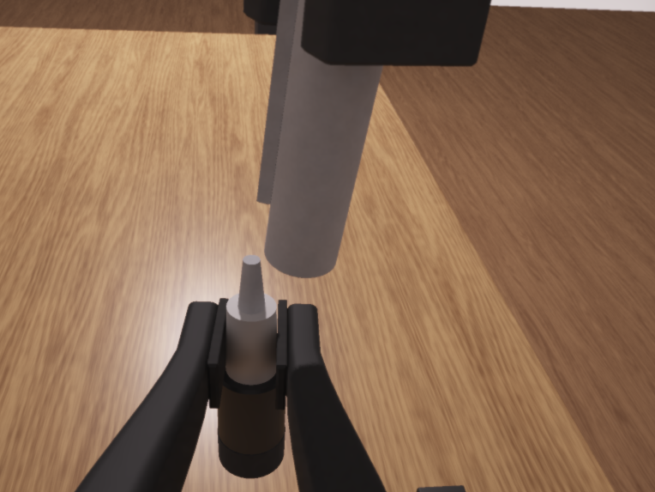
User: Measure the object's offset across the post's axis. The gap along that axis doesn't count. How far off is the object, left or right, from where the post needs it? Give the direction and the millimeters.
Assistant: 9.1 mm right

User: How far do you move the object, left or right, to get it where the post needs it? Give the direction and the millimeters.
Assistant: 9.1 mm left

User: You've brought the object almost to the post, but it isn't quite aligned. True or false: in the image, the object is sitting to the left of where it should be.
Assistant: False

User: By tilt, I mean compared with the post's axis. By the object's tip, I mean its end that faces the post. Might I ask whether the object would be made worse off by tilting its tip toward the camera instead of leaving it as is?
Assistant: No

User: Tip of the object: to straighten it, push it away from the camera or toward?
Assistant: Toward

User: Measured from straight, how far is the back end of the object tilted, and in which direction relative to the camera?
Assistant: 5°, toward the camera

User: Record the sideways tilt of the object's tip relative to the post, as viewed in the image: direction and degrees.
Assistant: Left, 6°
